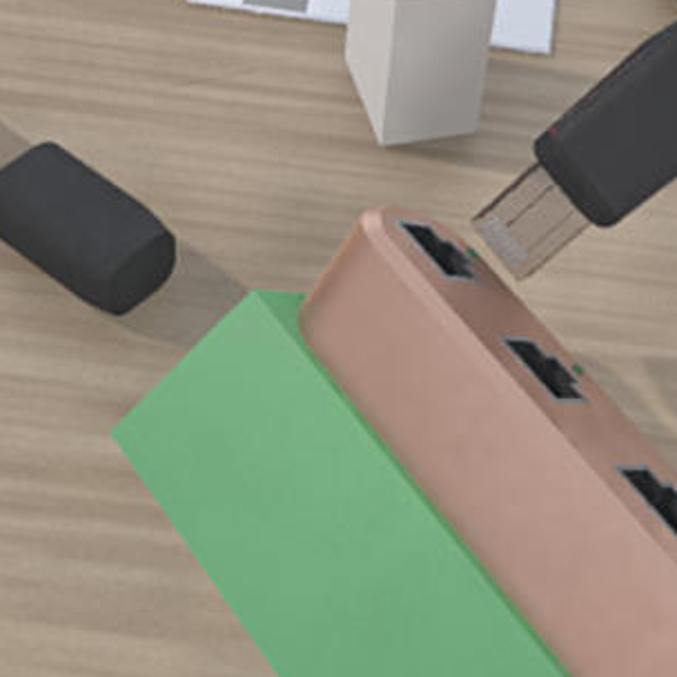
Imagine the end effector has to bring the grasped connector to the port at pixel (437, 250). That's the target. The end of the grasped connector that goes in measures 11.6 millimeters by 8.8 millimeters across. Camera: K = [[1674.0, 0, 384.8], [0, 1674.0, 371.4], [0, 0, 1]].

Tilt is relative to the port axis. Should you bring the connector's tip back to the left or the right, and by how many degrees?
The right, 12.2°
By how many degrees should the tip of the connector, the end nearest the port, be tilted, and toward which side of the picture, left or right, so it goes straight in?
12.2° to the right
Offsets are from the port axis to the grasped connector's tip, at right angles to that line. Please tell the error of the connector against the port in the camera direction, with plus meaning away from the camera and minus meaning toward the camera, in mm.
+9.8 mm
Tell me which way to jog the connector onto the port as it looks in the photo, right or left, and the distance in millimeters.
Left, 7.4 millimeters
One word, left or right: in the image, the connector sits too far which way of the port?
right
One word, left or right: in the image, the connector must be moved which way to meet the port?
left
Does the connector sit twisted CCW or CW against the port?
It sits twisted 20.2° CCW.
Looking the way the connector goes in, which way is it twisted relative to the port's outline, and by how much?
Counterclockwise, 20.2°
